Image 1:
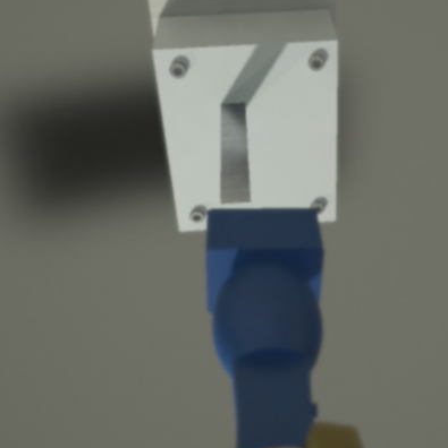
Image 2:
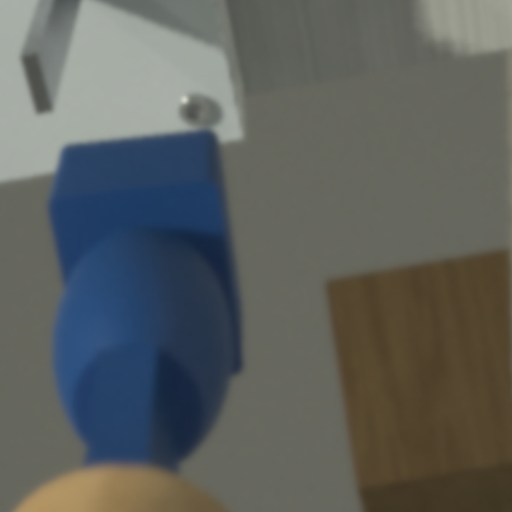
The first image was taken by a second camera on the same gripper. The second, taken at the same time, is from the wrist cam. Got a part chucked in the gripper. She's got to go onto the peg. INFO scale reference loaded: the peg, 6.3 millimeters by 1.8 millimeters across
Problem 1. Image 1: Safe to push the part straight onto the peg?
Not yet. Turn the part 4° counterclockwise, as seen from its back end. Move the part 4 mm left and 12 mm away from the camera. Then slide it straight on.
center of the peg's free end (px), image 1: (235, 199)
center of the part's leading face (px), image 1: (261, 238)
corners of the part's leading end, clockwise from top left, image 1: (206, 207), (317, 206), (312, 268), (208, 270)
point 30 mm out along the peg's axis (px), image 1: (238, 299)
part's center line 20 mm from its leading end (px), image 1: (267, 326)
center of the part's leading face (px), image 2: (153, 231)
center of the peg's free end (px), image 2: (36, 84)
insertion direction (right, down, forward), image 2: [-0.05, -0.51, 0.86]
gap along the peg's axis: 29 mm
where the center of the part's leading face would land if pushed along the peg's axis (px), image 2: (164, 106)
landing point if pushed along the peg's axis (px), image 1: (255, 149)
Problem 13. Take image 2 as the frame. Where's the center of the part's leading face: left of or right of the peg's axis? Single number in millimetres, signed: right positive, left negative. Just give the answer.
13
